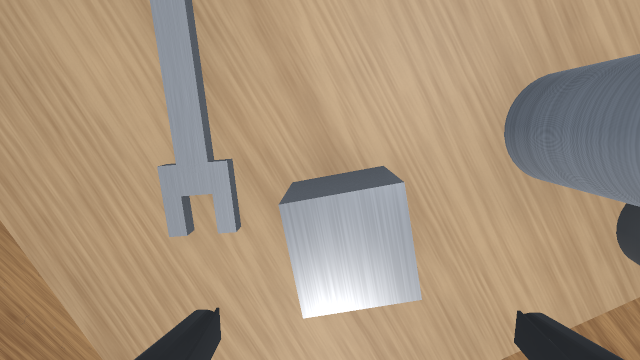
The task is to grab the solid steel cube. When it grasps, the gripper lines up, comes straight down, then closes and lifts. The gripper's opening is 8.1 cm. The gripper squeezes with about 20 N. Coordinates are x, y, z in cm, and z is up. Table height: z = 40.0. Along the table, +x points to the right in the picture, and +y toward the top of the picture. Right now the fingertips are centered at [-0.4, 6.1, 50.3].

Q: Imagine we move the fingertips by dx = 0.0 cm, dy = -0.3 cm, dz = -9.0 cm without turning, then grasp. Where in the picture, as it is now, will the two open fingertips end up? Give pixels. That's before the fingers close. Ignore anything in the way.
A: [272, 230] and [421, 230]

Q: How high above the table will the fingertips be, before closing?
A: 1.3 cm

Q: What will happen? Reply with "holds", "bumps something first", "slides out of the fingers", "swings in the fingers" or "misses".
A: holds

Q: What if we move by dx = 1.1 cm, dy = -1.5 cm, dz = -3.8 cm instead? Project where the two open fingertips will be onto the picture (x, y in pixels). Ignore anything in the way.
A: [279, 302] and [485, 303]

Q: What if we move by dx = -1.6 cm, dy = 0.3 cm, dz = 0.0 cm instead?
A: [162, 313] and [455, 316]
